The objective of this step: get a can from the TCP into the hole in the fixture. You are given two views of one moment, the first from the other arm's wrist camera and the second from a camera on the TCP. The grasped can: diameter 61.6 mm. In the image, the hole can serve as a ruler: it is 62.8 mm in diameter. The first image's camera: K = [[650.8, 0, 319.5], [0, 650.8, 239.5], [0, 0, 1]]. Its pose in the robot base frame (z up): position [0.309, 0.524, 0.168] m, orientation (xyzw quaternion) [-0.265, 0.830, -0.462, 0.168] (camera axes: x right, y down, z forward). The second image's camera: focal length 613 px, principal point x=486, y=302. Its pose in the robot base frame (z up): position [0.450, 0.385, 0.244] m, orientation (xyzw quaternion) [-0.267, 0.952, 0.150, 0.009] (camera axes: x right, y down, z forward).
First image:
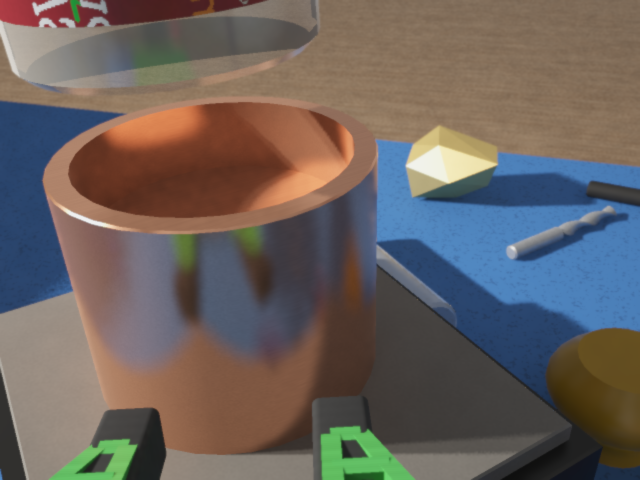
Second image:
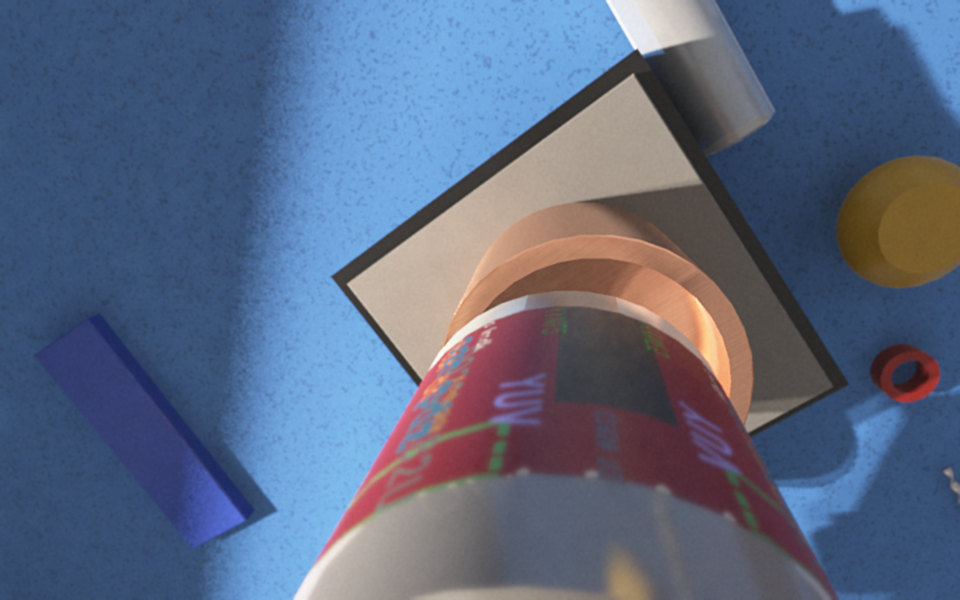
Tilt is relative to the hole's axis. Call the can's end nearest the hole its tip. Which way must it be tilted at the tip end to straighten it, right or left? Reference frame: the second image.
left
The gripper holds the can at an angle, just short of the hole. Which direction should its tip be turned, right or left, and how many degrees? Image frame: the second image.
Left, 2 degrees
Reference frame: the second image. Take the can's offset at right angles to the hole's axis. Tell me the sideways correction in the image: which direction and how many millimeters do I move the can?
Right, 6.1 mm
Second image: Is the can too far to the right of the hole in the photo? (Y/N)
N
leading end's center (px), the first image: x=172, y=49
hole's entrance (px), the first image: x=214, y=149
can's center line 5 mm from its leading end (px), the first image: x=167, y=24
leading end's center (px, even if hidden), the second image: x=568, y=436
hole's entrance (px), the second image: x=591, y=389
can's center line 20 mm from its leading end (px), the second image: x=566, y=494
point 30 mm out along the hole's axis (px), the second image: x=602, y=455
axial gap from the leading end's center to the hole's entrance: 22.4 mm
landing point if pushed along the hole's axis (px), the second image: x=565, y=389
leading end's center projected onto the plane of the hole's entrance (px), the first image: x=187, y=149
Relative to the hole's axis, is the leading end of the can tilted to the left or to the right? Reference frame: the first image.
right
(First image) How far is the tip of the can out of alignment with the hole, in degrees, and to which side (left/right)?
2 degrees, right
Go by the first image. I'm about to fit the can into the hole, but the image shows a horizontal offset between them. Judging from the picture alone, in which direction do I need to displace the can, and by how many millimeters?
Right, 5.9 mm.
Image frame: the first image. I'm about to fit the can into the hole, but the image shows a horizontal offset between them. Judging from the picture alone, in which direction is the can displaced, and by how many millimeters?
Left, 5.9 mm.
